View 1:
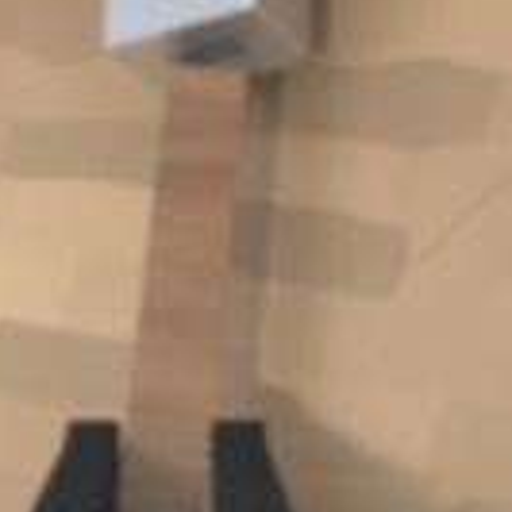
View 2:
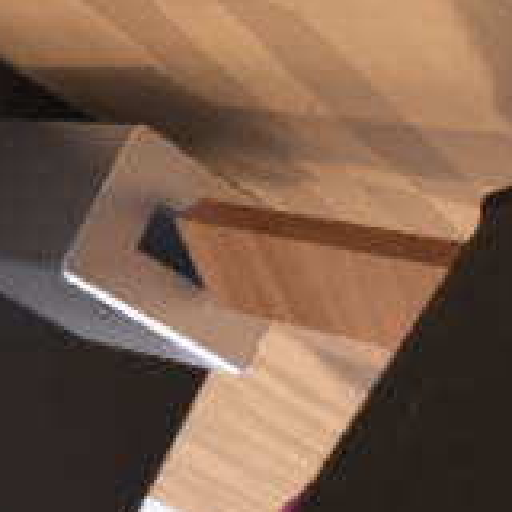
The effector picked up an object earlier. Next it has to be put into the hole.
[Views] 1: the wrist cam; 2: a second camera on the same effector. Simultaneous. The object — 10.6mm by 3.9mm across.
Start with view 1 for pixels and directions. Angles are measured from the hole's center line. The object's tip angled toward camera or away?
toward

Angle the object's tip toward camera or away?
away

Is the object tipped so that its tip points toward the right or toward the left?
Its tip points toward the right.

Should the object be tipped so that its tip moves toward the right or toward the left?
Its tip should move toward the left.

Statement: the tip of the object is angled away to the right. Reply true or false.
true

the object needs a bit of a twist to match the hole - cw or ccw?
ccw
